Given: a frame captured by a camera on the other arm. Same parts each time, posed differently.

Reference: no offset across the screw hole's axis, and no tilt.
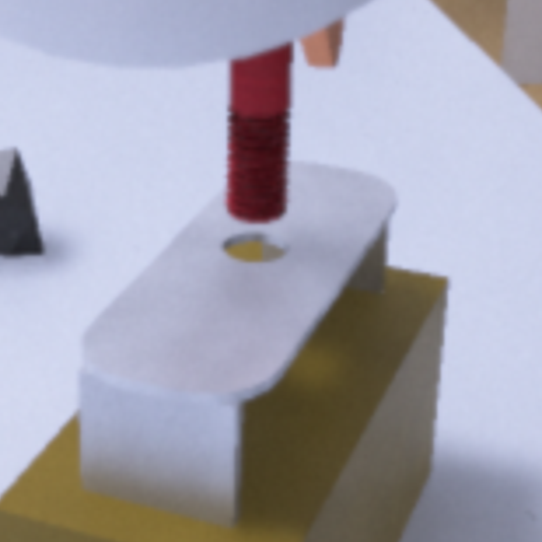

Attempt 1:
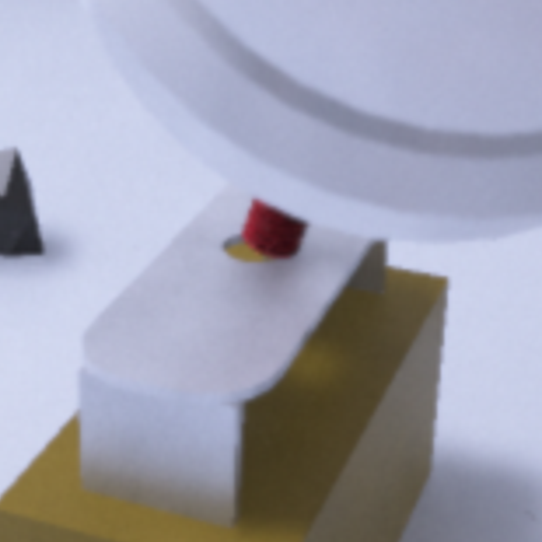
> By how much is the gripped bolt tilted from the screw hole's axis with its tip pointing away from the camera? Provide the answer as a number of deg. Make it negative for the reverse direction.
6

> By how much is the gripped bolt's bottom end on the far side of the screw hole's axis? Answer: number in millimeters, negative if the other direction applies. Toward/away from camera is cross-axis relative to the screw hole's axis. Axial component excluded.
-1.0

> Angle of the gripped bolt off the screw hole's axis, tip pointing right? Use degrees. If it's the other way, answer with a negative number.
-16

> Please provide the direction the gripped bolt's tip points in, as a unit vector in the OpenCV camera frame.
[-0.29, 0.81, 0.50]

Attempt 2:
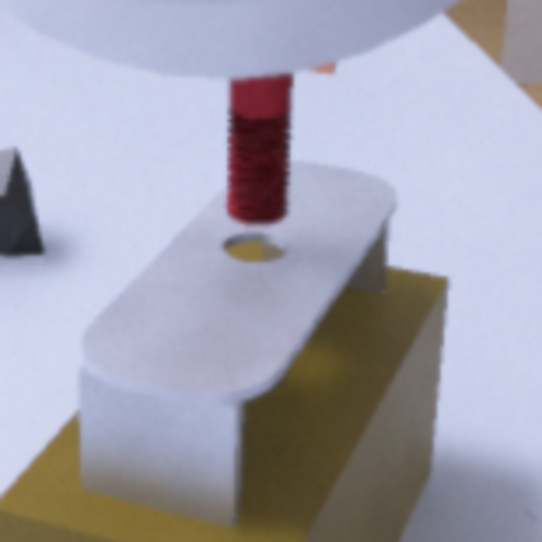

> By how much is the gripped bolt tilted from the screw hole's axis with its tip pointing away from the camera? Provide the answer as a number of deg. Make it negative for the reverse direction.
0

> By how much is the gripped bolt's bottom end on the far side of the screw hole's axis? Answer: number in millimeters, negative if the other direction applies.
-1.7

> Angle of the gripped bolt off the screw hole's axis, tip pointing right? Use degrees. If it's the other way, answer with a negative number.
0

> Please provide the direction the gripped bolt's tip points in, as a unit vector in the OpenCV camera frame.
[-0.02, 0.90, 0.43]

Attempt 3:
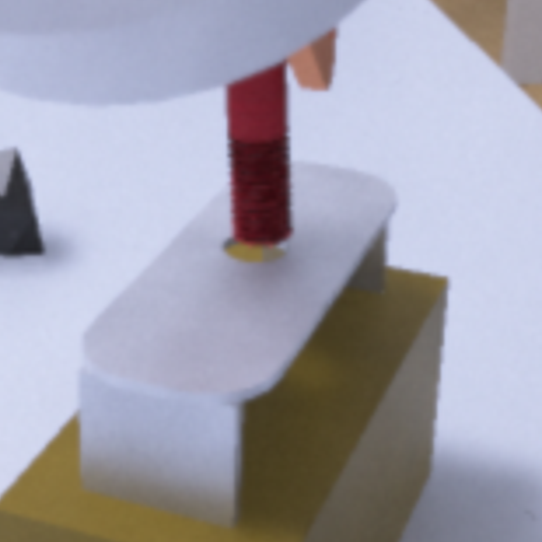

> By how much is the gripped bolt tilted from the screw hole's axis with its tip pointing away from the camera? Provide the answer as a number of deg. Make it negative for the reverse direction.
-1

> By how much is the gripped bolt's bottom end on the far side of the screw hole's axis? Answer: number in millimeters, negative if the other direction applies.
1.6

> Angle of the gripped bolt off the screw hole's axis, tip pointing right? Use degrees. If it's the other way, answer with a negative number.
4

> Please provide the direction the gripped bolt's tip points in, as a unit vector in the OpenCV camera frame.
[0.04, 0.91, 0.42]

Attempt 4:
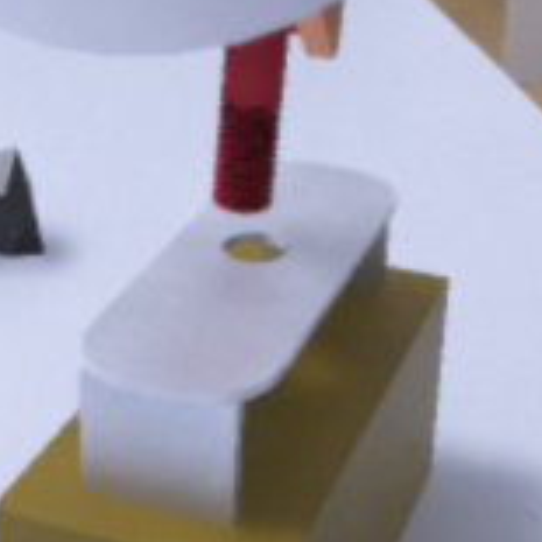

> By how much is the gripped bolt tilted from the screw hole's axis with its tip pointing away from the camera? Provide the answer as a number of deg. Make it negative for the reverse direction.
0

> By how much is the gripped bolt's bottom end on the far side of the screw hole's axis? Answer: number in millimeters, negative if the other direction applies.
1.8

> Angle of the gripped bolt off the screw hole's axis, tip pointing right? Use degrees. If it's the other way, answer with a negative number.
-3

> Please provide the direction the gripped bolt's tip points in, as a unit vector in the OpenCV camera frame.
[-0.08, 0.90, 0.43]

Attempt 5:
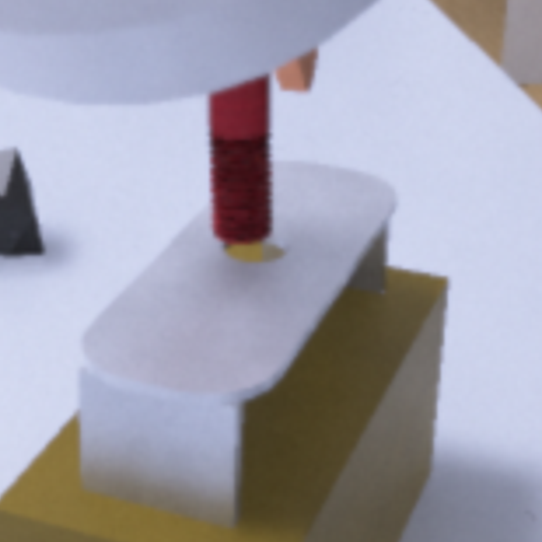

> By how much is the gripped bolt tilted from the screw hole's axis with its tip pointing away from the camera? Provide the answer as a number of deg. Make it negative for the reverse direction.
-1

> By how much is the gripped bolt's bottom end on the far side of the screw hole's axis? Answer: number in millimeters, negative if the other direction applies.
0.6

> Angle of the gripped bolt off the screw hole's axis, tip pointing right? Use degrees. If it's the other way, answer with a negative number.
3

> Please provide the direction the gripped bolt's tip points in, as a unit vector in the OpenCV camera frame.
[0.02, 0.91, 0.42]

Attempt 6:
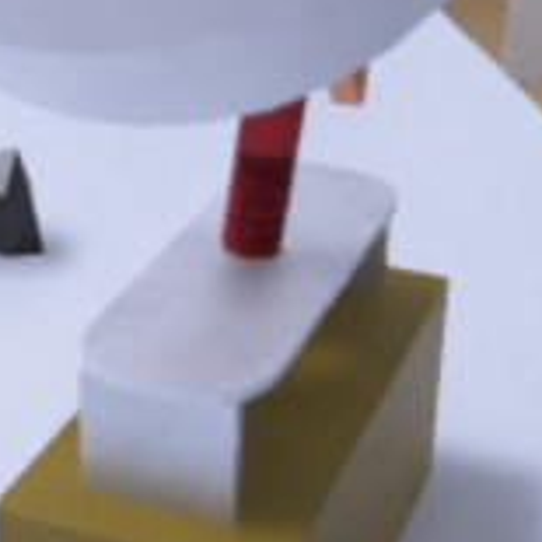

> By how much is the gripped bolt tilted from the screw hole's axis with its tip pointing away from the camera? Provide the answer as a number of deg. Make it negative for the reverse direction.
2

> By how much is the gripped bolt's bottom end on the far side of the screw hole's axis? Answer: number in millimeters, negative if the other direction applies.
-4.3

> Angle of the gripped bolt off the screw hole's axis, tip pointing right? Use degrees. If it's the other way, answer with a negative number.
-7

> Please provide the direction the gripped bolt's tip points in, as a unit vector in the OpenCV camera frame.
[-0.14, 0.88, 0.46]
